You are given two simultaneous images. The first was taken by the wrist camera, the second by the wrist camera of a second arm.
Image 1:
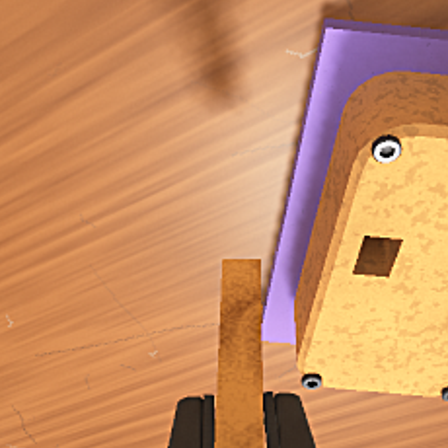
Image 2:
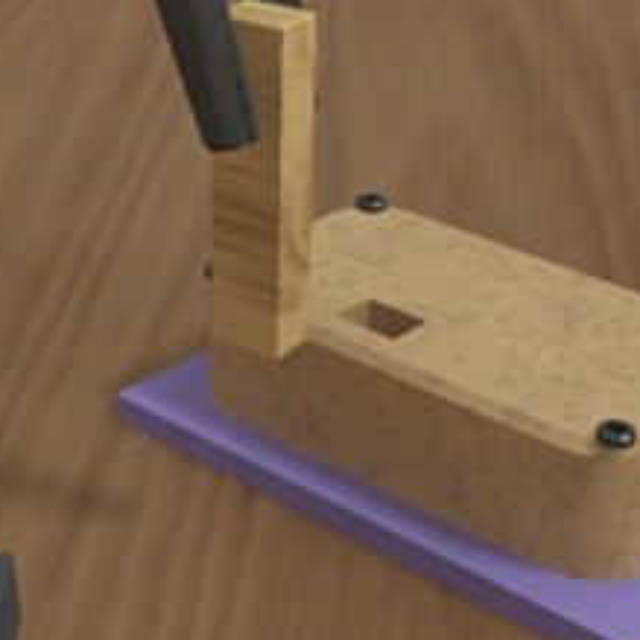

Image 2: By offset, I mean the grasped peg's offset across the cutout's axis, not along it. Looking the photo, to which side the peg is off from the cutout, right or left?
Left
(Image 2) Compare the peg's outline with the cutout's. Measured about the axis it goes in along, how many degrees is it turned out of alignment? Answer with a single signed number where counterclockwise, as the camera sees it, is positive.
+9 degrees
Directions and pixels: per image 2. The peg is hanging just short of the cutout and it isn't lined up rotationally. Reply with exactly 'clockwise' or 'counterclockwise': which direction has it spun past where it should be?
counterclockwise
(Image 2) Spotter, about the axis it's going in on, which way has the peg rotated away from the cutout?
Counterclockwise
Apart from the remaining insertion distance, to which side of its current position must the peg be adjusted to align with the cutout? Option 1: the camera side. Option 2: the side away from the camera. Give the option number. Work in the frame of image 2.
2
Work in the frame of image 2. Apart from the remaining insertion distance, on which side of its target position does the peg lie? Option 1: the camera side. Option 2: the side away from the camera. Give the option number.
1
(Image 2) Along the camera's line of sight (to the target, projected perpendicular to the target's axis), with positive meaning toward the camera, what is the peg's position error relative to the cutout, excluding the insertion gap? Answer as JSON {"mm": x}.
{"mm": 27.3}
